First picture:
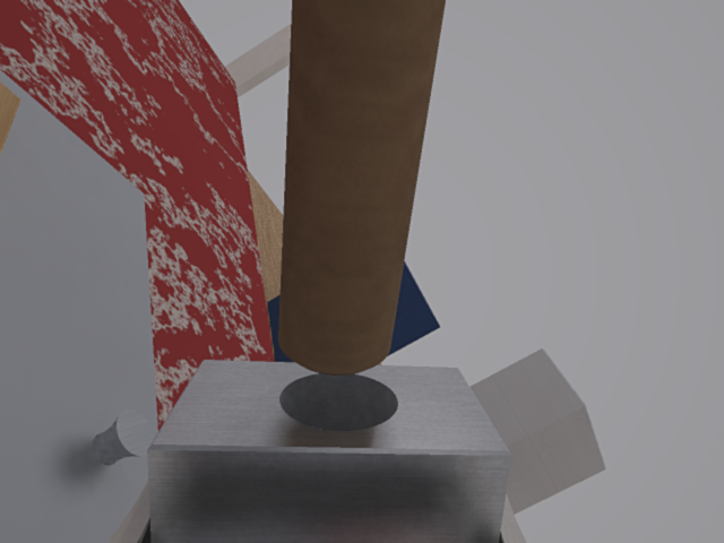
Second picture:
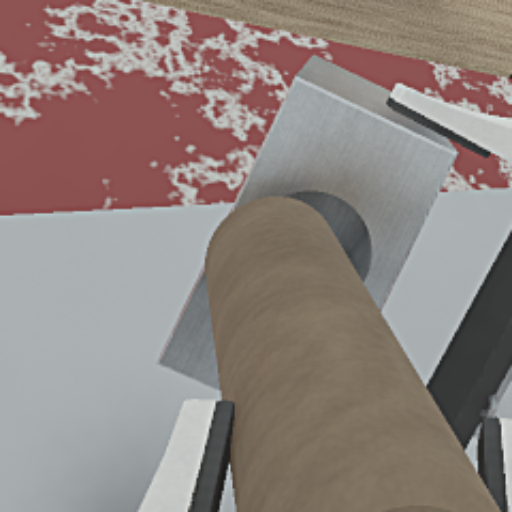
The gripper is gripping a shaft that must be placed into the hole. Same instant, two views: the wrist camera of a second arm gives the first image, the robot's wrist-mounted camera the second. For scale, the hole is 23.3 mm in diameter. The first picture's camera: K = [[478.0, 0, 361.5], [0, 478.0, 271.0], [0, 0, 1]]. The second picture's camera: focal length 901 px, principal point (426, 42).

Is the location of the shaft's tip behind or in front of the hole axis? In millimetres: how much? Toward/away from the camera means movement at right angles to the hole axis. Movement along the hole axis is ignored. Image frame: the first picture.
Behind, 6.4 mm
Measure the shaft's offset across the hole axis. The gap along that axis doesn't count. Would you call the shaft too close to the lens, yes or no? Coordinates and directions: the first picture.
No
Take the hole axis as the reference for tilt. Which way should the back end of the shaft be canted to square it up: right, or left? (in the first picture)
It should be canted left.
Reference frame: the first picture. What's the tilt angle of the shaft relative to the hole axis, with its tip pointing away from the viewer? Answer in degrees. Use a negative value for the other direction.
11.8
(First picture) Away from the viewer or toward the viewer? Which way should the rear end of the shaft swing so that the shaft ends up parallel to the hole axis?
Away
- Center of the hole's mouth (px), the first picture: (339, 398)
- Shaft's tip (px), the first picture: (334, 346)
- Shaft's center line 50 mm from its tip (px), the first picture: (359, 89)
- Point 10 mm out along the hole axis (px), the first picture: (342, 351)
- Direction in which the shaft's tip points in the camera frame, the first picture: [-0.11, 0.90, 0.42]
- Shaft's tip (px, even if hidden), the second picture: (270, 257)
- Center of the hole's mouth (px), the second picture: (309, 252)
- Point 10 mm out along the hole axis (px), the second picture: (306, 268)
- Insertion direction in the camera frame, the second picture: [-0.08, -0.04, 1.00]
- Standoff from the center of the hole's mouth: 8.3 mm
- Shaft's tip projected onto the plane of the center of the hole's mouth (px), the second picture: (274, 245)
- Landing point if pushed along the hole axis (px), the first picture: (332, 383)
